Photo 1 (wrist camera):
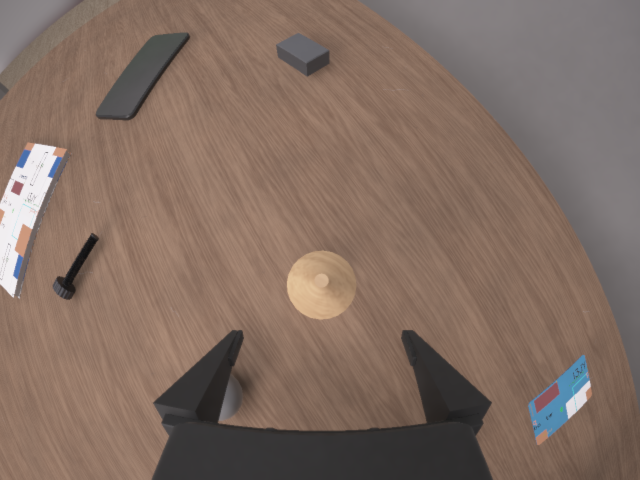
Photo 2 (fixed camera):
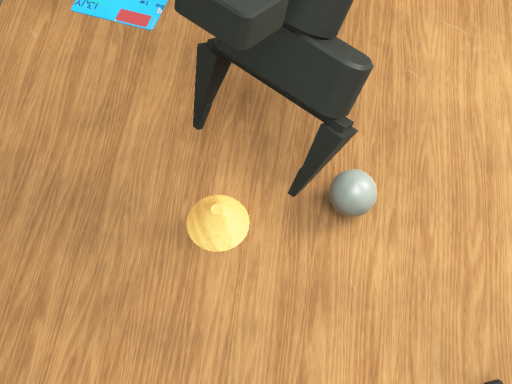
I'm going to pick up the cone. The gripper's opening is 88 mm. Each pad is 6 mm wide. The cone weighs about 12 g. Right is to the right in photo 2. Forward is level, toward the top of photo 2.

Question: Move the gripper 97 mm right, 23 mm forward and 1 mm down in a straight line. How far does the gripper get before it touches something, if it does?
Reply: All the way
